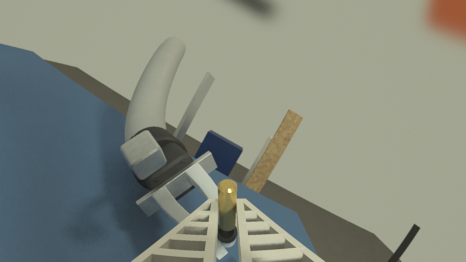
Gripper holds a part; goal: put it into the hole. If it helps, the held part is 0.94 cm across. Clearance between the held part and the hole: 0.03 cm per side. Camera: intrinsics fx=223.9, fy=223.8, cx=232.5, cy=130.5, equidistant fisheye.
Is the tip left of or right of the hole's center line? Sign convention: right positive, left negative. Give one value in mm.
1
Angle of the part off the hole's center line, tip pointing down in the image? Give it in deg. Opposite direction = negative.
25
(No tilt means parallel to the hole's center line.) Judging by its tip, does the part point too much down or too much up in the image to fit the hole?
down
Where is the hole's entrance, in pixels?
[226, 231]
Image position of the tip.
[227, 225]
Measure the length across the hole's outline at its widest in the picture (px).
15 px
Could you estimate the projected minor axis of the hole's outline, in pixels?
14 px
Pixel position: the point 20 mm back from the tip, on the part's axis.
[227, 202]
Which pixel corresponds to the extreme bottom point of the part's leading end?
[227, 230]
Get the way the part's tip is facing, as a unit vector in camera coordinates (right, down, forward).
[-0.02, 0.87, 0.49]
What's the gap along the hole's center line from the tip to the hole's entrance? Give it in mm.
Hard to tell when looking along the axis: roughly 15 to 32 mm. A look from the side would help.
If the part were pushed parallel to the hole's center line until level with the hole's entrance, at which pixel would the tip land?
[227, 233]
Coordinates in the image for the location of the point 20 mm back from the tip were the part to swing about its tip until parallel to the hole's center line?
[227, 217]
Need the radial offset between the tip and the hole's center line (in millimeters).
1 mm
